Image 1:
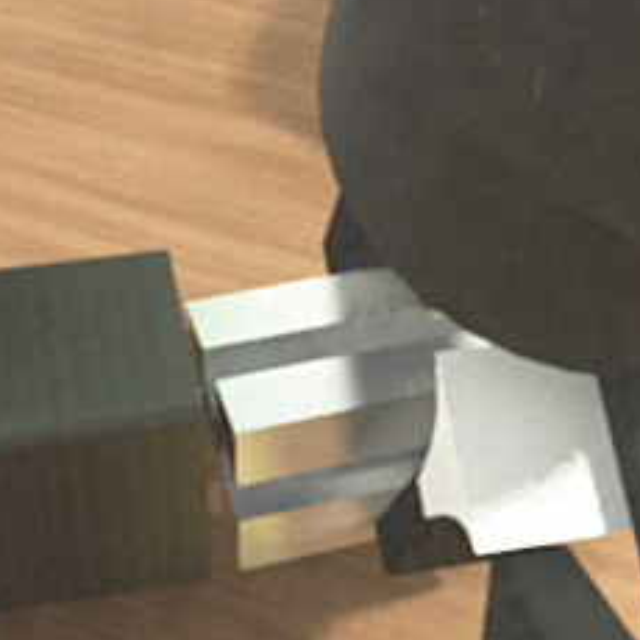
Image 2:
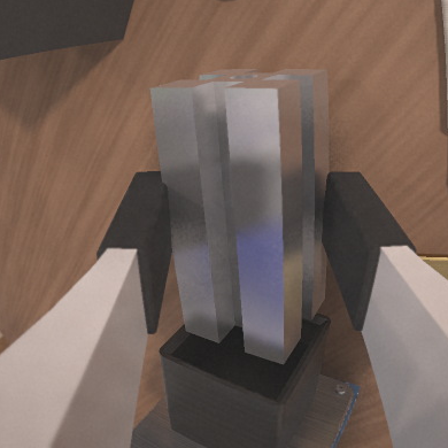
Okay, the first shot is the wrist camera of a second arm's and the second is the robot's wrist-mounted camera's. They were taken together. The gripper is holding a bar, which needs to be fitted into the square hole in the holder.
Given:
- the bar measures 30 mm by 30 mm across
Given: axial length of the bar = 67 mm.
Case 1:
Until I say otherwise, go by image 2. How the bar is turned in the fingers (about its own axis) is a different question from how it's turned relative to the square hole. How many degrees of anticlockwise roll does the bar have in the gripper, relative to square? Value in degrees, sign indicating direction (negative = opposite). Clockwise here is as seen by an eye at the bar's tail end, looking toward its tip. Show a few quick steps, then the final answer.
Across its tip, its midline runs from (214, 302) to (306, 328)
Square in the fingers, that would run from (206, 318) to (309, 310)
So it's rolled about 31° clockwise
So: -31
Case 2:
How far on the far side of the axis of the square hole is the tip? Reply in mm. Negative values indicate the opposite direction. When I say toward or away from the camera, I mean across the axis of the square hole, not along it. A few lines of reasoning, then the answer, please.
Image 2: tip at (258, 315), square hole at (249, 336)
Image 1: tip at (213, 436), square hole at (189, 413)
Let g be the gap along the axis, d the offset away from image 2's camera, and s the offset to the right in image 2
s ≈ 2.2 mm
In image 2 it looks 6.3 mm out along the axis: 0.71 g + 0.7 d - 0.01 s = 6.3
In image 1 it looks 3.2 mm out along the axis: 1.0 g - 0.08 d + 0.03 s = 3.2
Solving: g = 3.6 mm, d = 5.4 mm
So: 5.4
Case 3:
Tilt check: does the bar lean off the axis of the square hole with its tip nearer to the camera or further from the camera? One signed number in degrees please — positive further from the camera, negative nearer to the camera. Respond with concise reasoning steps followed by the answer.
If it were straight, the bar would be seen about 49° from end-on
It's seen about 50° from end-on
Its tail end leans 50 - 49 = 1° further from the camera, so its tip points nearer to the camera
So: -1
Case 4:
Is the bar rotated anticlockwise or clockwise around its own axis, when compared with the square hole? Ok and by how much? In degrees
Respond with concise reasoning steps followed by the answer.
Across its tip, its midline runs from (214, 302) to (306, 328)
Matched to the square hole, that would run from (213, 302) to (306, 328)
So it's rolled about 1° clockwise
So: Clockwise, 1°
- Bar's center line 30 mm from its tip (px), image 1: (394, 398)
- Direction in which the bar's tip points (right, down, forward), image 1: [-0.96, 0.19, -0.21]
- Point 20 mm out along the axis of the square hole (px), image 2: (251, 281)
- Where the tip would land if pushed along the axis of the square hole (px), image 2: (257, 324)
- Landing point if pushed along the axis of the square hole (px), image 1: (190, 439)
